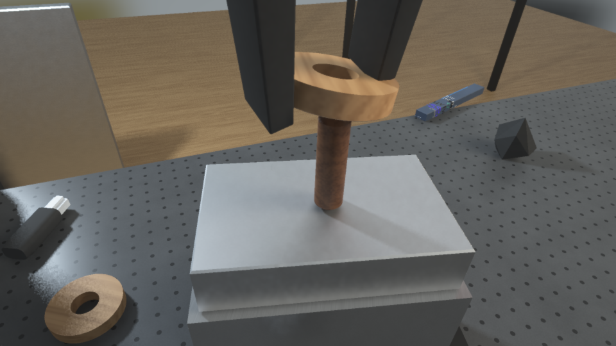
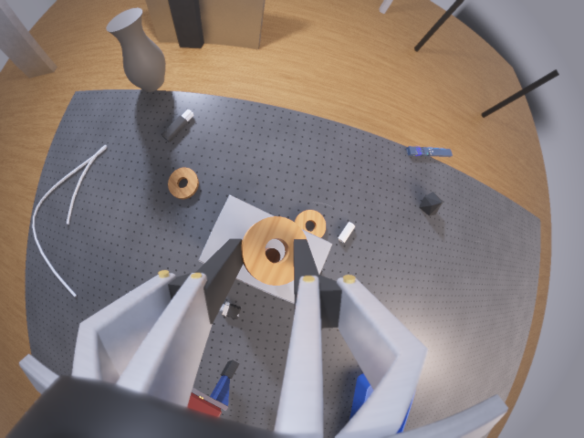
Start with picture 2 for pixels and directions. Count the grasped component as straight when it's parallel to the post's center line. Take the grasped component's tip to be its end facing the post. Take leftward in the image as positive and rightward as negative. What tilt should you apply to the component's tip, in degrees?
-10.7°
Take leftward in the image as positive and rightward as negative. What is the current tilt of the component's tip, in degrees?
10.7°
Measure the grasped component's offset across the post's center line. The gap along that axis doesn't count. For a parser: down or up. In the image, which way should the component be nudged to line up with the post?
down
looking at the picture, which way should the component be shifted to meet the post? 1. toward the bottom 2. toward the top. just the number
1
